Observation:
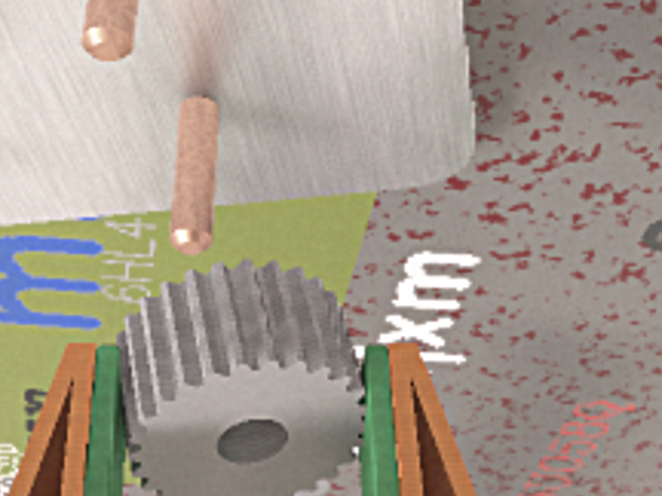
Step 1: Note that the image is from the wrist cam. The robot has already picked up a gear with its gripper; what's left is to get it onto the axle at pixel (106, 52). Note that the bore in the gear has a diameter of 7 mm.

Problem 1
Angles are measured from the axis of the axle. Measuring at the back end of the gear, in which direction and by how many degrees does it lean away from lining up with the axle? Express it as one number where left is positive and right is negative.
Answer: -11°
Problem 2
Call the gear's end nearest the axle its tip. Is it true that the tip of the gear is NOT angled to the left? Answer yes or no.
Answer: no
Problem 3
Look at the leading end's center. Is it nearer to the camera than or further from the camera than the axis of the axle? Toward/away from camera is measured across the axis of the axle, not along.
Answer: further
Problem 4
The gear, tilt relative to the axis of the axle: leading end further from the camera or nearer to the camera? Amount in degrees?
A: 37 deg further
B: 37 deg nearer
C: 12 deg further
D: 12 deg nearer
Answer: C
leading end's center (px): (230, 339)
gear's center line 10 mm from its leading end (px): (247, 419)
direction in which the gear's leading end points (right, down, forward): [-0.18, -0.64, 0.75]
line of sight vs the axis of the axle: 50 deg
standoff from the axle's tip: 26 mm
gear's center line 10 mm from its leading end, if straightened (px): (226, 430)
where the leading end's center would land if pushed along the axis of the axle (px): (238, 136)
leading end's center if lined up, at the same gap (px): (80, 262)
